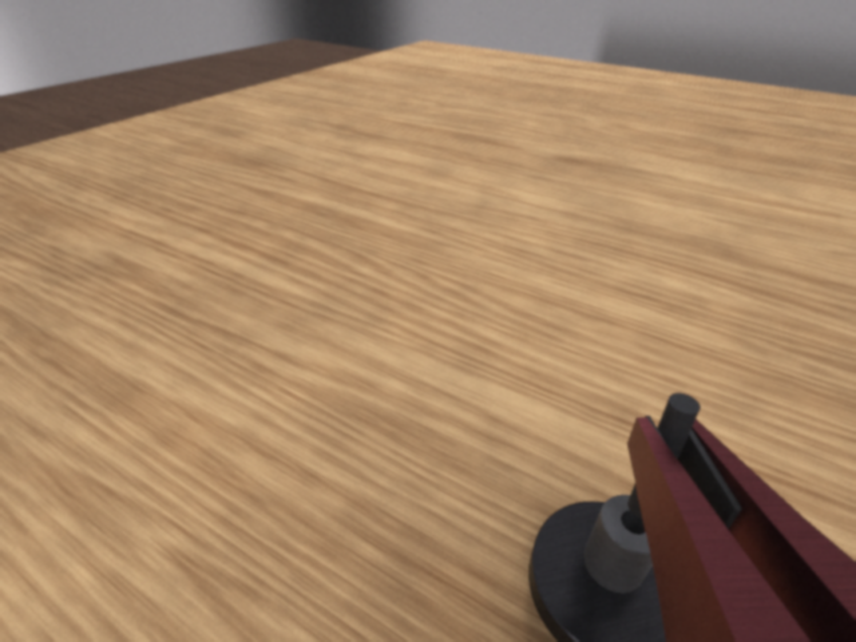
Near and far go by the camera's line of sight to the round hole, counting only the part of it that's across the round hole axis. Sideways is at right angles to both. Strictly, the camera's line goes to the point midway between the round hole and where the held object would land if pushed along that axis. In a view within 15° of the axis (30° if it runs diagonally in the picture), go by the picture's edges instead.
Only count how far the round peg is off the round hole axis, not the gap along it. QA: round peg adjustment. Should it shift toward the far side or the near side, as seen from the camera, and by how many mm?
Far side, 1.5 mm
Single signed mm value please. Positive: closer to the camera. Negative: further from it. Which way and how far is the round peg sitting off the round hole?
1.5
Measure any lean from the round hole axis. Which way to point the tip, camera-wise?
Away from the camera.
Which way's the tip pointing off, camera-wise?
Toward the camera.
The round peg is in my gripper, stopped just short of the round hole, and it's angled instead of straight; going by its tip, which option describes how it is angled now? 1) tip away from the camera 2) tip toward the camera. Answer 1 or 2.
2
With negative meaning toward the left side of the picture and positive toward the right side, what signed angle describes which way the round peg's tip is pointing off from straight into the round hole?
+2°
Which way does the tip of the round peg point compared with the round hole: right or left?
Right
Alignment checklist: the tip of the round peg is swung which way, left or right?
right
